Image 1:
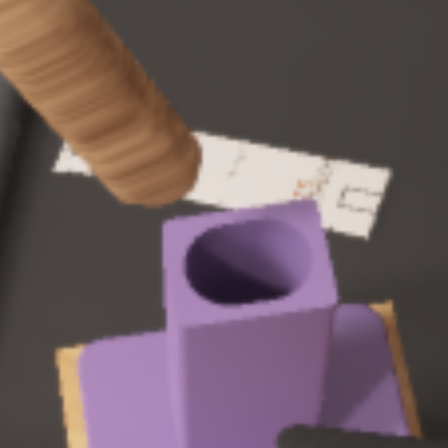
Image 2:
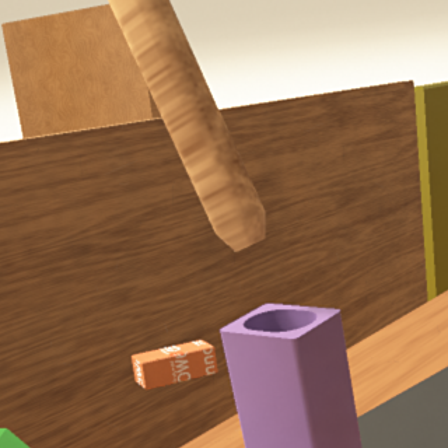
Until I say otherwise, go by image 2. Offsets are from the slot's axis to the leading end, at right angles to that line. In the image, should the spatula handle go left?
No
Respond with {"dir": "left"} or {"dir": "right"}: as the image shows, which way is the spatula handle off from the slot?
{"dir": "left"}
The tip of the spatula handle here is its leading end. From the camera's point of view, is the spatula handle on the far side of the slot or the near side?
The far side
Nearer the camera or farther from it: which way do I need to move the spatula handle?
Nearer the camera.
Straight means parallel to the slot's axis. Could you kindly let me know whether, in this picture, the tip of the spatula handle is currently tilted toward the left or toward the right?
The tip is tilted toward the right.
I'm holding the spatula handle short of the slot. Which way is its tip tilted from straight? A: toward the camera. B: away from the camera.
A
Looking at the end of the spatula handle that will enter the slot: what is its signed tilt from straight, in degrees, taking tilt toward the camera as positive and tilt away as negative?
14°
